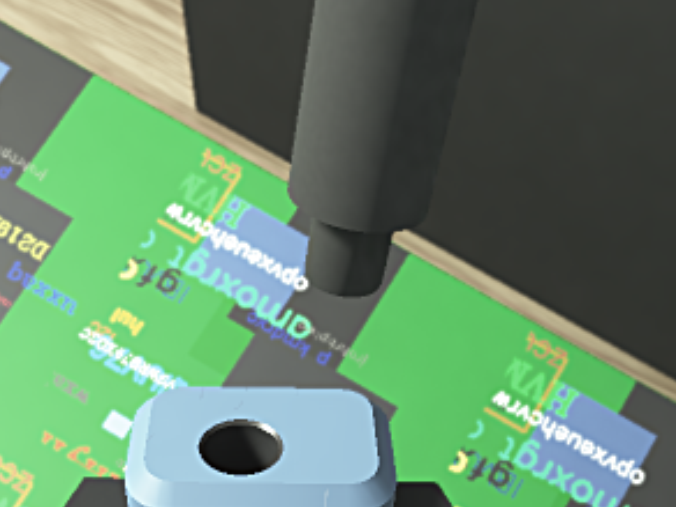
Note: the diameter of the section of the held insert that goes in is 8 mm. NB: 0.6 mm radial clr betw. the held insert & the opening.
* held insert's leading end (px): (342, 277)
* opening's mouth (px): (240, 446)
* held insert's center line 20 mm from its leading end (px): (383, 66)
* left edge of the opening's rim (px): (202, 445)
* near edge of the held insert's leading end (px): (343, 296)
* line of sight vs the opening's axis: 49°
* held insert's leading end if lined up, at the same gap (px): (239, 280)
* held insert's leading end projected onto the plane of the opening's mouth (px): (328, 442)
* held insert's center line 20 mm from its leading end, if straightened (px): (360, 67)
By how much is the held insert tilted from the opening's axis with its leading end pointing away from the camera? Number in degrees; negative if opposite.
-2
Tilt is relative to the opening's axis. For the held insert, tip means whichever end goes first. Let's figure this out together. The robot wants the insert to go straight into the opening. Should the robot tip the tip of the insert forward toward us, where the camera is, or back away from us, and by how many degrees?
Back away from us, 2 degrees.
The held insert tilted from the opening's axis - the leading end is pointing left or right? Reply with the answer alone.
left
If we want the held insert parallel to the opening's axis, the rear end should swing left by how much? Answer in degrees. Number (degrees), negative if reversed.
6
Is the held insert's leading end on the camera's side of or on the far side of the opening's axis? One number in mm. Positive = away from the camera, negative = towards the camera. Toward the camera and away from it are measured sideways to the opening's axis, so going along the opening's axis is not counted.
1
